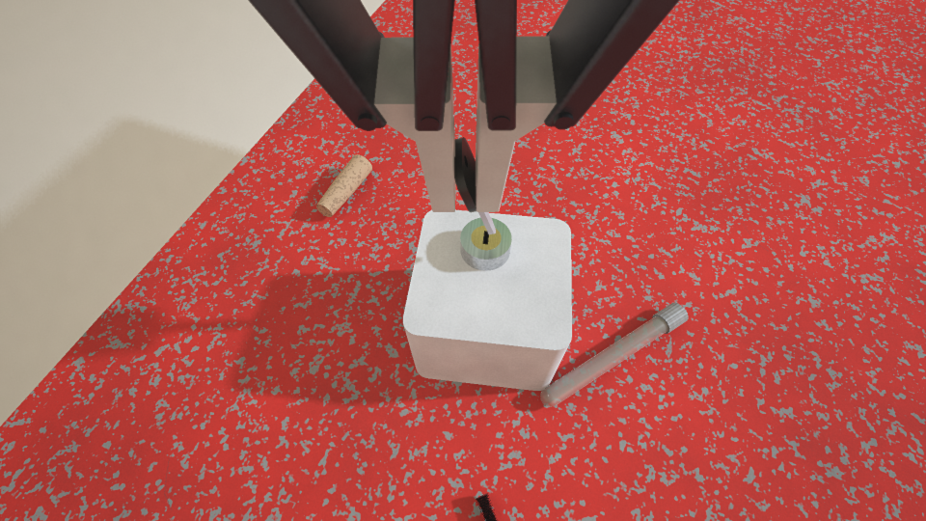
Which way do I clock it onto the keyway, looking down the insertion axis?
Clockwise
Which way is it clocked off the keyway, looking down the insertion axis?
Counterclockwise
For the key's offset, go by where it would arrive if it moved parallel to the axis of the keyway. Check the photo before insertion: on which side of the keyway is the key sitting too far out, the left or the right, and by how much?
The right, 2.7 mm
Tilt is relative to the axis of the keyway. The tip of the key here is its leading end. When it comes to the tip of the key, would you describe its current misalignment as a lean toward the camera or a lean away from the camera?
Away
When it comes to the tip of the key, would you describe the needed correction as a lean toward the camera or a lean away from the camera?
Toward
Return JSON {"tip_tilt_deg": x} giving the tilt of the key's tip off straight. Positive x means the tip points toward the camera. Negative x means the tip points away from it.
{"tip_tilt_deg": -3}
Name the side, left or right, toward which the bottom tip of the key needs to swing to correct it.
left
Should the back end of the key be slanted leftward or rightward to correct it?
It should be slanted rightward.
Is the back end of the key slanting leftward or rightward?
It slants leftward.
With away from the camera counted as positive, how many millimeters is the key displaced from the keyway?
-3.0 mm
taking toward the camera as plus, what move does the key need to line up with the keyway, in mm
-3.0 mm
